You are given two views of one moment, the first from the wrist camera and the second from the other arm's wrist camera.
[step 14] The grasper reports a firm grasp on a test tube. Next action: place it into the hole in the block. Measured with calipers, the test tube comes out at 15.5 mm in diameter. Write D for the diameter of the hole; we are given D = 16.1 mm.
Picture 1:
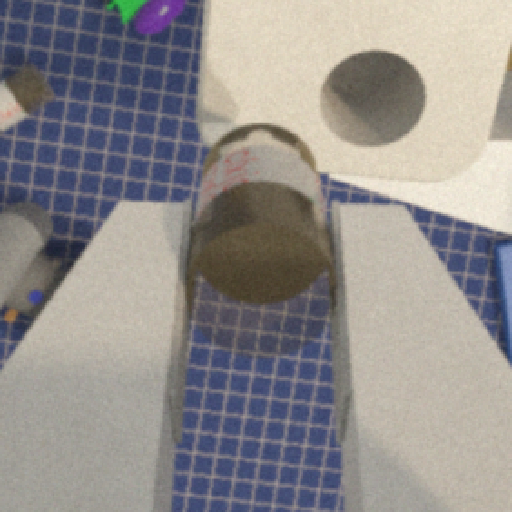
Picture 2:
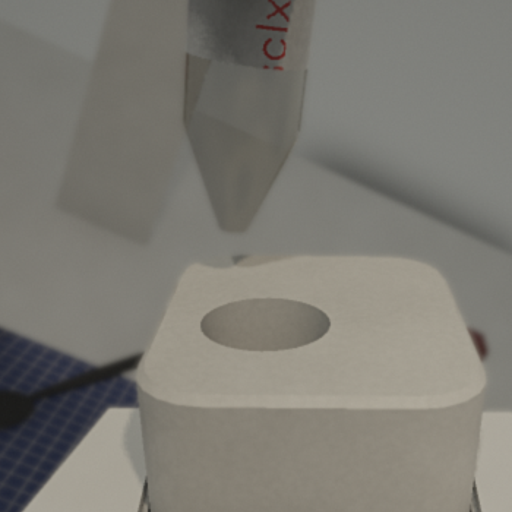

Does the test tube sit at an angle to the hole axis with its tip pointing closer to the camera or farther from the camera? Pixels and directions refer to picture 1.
farther
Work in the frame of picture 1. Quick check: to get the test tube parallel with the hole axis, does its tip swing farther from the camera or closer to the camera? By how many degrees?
7° closer
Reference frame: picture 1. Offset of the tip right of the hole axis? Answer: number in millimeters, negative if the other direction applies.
-17.3
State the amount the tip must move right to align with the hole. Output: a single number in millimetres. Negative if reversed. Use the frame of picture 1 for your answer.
+17.3
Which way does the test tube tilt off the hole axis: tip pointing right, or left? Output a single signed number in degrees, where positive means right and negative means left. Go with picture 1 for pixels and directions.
-2
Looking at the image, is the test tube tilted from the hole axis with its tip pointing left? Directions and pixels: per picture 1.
yes
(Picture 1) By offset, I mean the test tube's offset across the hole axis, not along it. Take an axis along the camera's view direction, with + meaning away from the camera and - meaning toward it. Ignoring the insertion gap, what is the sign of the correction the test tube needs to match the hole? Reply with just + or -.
-
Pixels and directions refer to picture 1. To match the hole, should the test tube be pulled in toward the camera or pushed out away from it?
Pulled in
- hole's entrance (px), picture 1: (372, 100)
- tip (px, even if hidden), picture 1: (259, 142)
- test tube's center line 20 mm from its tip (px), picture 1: (260, 196)
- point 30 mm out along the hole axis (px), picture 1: (396, 202)
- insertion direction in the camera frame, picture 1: [-0.01, -0.47, 0.88]
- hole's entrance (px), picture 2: (265, 322)
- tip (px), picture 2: (232, 229)
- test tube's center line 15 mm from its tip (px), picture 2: (242, 118)
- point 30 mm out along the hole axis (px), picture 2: (260, 64)
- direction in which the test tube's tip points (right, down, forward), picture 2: [-0.14, 0.88, 0.45]
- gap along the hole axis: 6.8 mm
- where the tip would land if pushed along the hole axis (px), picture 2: (234, 275)
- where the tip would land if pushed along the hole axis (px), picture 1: (260, 121)
